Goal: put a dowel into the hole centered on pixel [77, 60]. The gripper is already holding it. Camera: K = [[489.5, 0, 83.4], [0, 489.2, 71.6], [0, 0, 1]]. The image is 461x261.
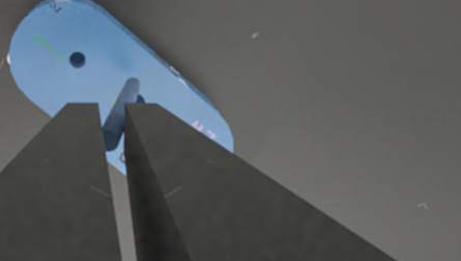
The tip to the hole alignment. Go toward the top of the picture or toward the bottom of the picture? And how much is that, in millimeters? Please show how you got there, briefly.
Tip at [132, 85], hole at [77, 60]
Gap along the axis ≈ 9.4 mm
Pushed straight in, it lands at [129, 75]
Its miss has a component of 15.3 px toward the bottom of the picture
Scale that way ≈ 3.47 px/mm
Offset = 15.3 / 3.47 = 4.4 mm
So: Up, 4.4 mm
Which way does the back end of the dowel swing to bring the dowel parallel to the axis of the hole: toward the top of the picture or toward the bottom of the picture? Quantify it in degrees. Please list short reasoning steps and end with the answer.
Tip at [132, 85]
30 mm back along its center line: [115, 123]
If it were straight, that would be at [146, 127]
The difference has a component of 2.8 px toward the top of the picture
At about 4.63 px/mm, that's 2.8 / 4.63 = 0.6 mm
Its back end leans asin(0.6 / 30) = 1° that way, so its tip points toward the bottom of the picture
So: Down, 1°
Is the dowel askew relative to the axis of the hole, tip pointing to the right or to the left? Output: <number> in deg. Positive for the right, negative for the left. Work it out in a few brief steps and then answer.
Tip at [132, 85]
30 mm back along its center line: [115, 123]
If it were straight, that would be at [146, 127]
The difference has a component of 30.4 px to the left
At about 4.94 px/mm, that's 30.4 / 4.94 = 6.2 mm
Its back end leans asin(6.2 / 30) = 12° that way, so its tip points to the right
So: 12
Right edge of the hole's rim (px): [85, 60]
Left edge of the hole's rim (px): [68, 60]
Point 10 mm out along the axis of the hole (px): [76, 69]
